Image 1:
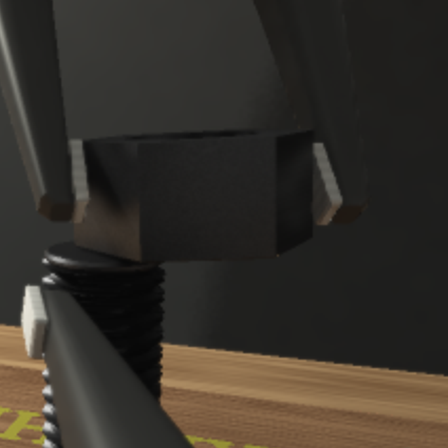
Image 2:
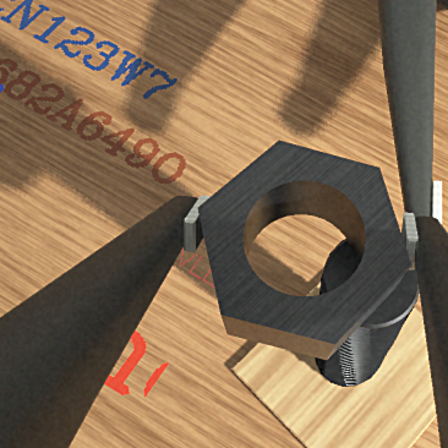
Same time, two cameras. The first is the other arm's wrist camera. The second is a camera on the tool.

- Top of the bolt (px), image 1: (104, 250)
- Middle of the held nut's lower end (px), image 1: (191, 242)
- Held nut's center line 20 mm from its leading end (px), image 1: (190, 137)
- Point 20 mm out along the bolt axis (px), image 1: (106, 146)
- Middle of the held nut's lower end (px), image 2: (301, 264)
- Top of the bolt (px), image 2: (372, 277)
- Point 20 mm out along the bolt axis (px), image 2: (382, 247)
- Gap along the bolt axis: 1.4 mm
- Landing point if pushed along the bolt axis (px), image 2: (301, 266)
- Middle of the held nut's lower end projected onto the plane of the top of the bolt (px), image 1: (191, 249)
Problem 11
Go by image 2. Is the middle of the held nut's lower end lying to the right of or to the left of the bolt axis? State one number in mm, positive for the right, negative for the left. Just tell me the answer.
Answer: -16.7
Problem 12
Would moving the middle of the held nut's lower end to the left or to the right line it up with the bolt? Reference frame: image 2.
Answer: Right
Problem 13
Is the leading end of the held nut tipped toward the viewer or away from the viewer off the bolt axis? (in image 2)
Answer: Away
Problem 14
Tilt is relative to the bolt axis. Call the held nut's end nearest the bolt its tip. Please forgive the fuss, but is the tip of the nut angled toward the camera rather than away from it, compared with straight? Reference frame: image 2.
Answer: No
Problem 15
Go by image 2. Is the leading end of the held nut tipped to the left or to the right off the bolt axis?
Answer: Left
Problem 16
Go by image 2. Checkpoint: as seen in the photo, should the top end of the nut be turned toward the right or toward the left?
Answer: left
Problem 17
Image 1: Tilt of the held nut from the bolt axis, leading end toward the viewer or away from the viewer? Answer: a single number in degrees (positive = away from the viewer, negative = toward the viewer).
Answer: -2
